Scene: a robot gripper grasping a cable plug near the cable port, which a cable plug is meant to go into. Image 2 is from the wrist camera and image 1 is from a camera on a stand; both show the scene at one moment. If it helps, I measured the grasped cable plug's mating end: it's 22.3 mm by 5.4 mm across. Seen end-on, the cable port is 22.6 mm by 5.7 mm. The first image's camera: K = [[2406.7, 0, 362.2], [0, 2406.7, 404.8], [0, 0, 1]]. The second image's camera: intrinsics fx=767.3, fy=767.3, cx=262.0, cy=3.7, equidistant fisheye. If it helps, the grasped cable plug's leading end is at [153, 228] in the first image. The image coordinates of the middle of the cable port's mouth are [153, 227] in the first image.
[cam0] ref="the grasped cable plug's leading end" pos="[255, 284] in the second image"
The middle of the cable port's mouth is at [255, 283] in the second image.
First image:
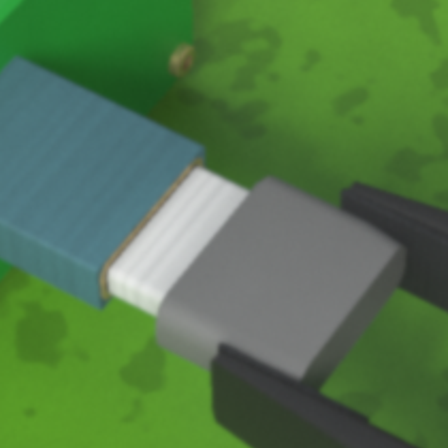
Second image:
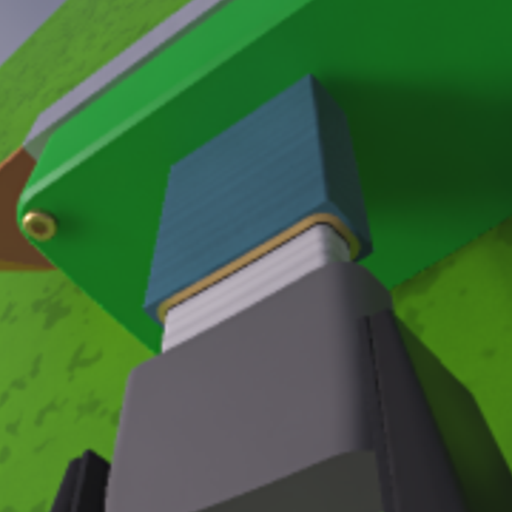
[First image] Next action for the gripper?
It's lined up and straight, so slide it straight in.
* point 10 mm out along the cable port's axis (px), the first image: [215, 258]
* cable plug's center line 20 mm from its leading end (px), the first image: [279, 290]
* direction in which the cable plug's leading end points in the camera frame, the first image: [-0.86, -0.44, 0.28]
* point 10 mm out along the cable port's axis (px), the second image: [254, 346]
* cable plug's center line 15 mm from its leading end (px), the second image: [253, 384]
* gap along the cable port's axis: 0 mm
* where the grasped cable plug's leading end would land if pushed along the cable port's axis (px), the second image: [255, 283]
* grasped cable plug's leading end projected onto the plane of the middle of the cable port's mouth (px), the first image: [152, 227]
